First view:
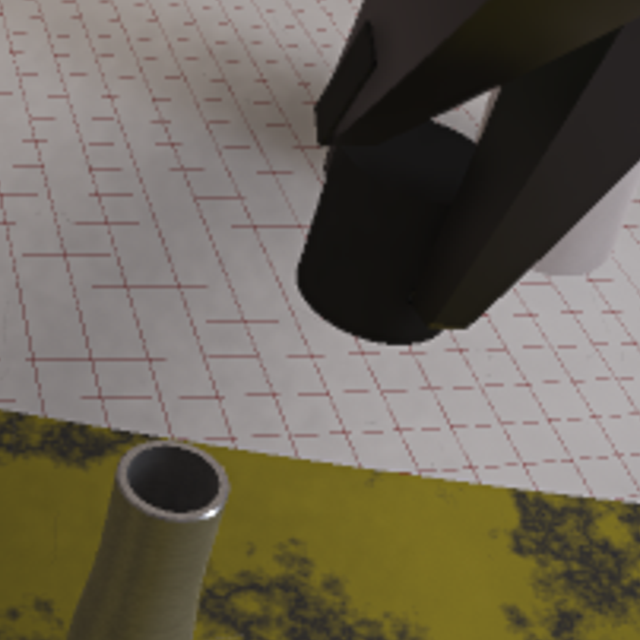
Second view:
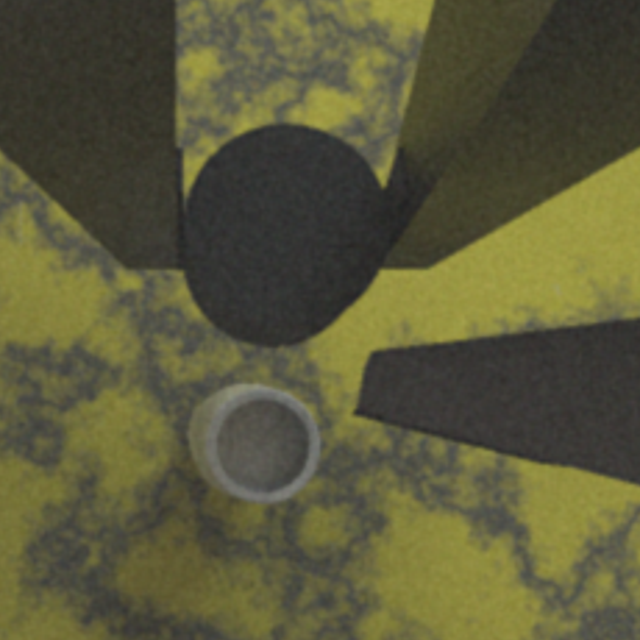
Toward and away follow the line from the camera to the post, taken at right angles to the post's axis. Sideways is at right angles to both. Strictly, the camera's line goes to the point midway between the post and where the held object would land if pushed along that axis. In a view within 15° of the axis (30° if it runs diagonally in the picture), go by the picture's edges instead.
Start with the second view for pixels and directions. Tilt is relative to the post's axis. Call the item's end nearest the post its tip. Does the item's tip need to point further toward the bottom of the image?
No

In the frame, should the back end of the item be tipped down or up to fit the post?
down

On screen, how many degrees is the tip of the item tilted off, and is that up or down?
3°, down

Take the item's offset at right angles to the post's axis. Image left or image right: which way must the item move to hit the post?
Image right

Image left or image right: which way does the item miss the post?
Image left

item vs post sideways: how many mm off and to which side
1.0 mm, left

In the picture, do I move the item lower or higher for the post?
Move it lower in the picture.

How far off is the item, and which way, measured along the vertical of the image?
26.3 mm toward the top

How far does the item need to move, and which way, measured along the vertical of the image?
26.3 mm toward the bottom
